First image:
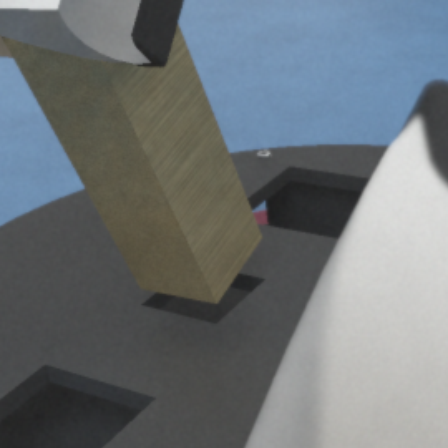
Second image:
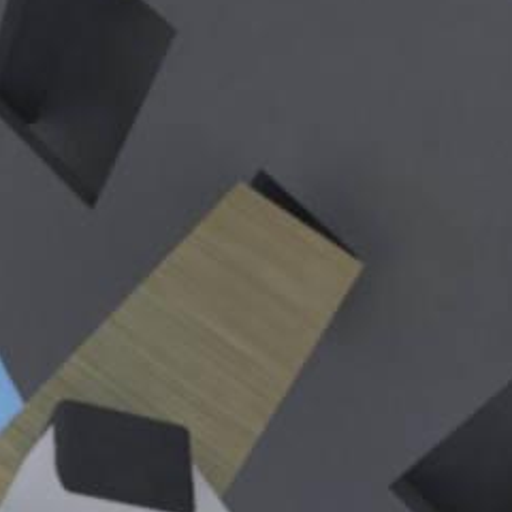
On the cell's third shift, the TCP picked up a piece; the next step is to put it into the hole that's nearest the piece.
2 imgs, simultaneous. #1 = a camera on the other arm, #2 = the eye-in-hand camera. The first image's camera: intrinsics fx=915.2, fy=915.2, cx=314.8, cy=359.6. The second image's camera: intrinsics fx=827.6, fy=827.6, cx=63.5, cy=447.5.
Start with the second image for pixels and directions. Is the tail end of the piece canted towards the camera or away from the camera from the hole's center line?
Towards

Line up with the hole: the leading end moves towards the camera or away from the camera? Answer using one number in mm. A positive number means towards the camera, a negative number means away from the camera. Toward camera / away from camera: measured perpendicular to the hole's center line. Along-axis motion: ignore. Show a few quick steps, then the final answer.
The second image: leading end at (265, 274), hole at (271, 262)
The first image: leading end at (202, 265), hole at (204, 291)
Let g be the gap along the axis, d the offset away from the second image's camera, and s the offset downward in the second image
s ≈ 1.3 mm
In the second image it looks 1.5 mm out along the axis: 0.56 g + 0.83 d - 0.01 s = 1.5
In the first image it looks 6.3 mm out along the axis: 0.87 g + 0.46 d - 0.19 s = 6.3
Solving: g = 10.2 mm, d = -5.1 mm
Answer: -5.1

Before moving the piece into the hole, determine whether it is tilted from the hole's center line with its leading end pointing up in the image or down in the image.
Up
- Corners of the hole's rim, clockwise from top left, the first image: (140, 305), (193, 263), (265, 279), (216, 323)
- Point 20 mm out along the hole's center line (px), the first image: (191, 219)
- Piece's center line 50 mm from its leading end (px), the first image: (118, 85)
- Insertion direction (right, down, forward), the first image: [0.07, 0.82, 0.57]
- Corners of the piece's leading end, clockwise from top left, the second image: (243, 185), (358, 263), (285, 353), (184, 283)
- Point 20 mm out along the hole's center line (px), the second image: (203, 291)
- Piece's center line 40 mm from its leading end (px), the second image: (158, 413)
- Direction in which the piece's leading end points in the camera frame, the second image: [0.50, -0.58, 0.64]
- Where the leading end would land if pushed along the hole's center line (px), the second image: (298, 259)
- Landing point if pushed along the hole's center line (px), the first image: (208, 301)
